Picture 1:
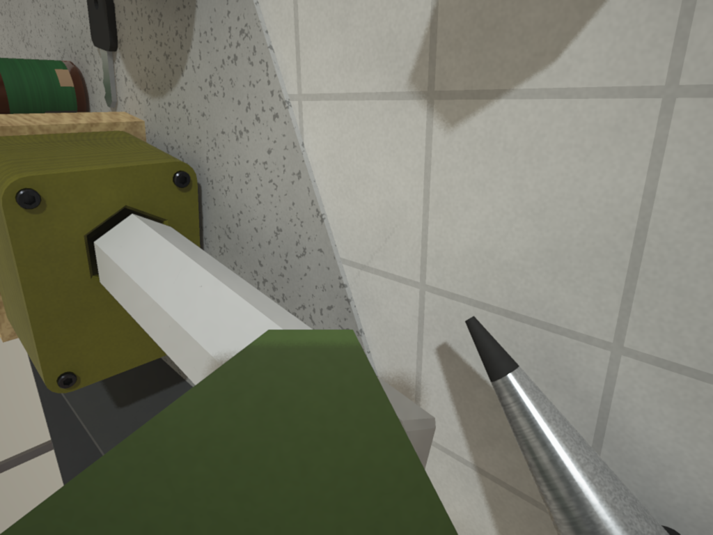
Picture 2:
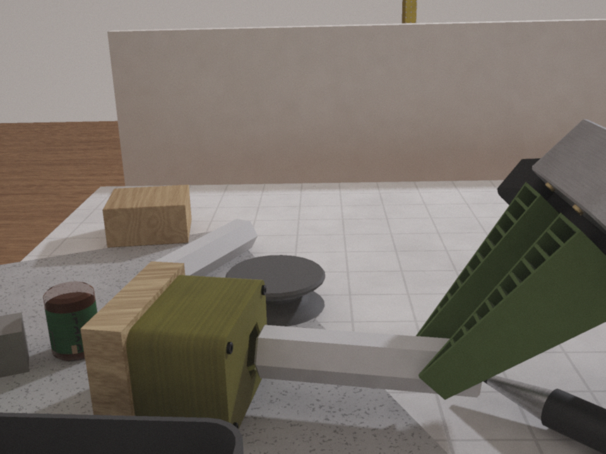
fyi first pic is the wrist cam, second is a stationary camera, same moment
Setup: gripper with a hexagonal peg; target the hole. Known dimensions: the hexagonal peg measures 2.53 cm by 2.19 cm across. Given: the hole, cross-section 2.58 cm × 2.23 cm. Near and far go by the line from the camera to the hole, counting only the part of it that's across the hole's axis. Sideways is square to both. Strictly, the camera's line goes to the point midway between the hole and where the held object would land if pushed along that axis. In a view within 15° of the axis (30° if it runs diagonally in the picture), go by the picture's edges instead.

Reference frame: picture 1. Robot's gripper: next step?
It's lined up and straight, so guide it straight in.
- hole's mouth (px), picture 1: (130, 248)
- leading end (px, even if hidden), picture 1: (134, 252)
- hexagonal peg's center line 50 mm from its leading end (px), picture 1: (224, 330)
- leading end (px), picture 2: (260, 351)
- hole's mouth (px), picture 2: (254, 350)
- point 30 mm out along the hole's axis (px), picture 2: (315, 355)
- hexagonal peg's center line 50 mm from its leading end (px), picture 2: (363, 359)
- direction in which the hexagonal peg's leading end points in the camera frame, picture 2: [-0.98, -0.05, 0.19]
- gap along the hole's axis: 2.9 mm
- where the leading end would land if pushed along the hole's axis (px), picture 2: (254, 350)
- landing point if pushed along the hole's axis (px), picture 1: (130, 248)
